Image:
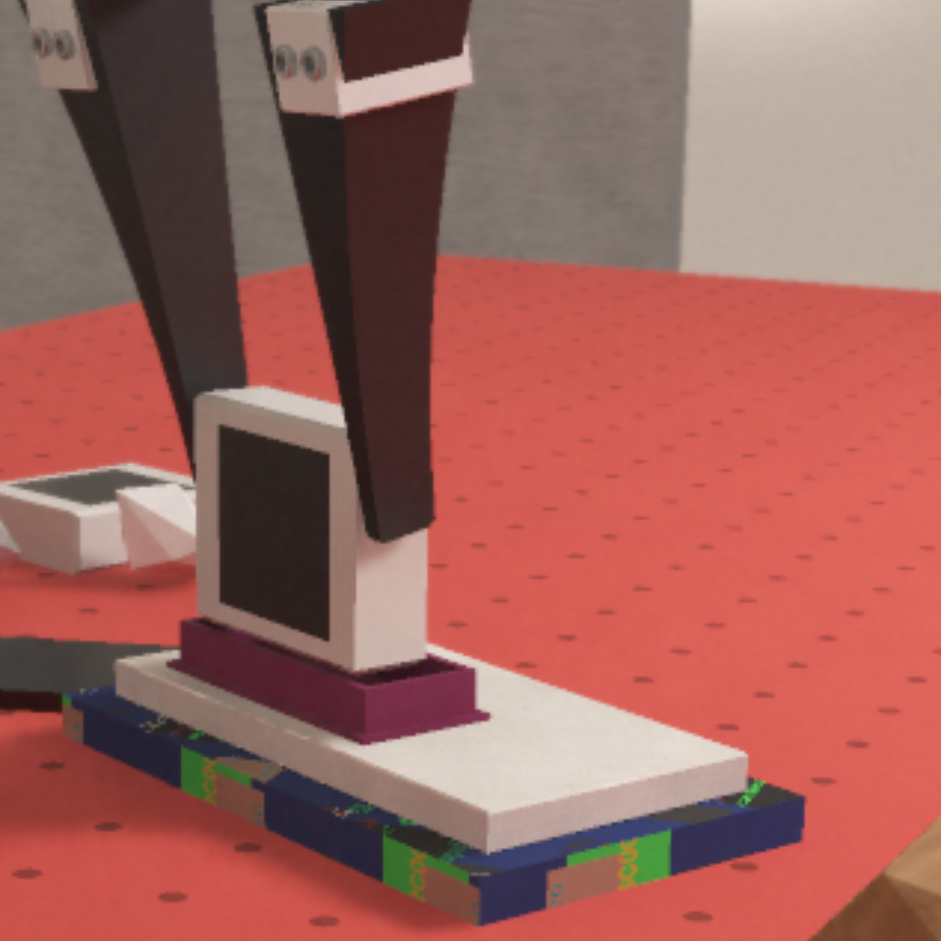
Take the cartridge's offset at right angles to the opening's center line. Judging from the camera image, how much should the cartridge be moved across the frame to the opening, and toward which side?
3.0 mm toward the right
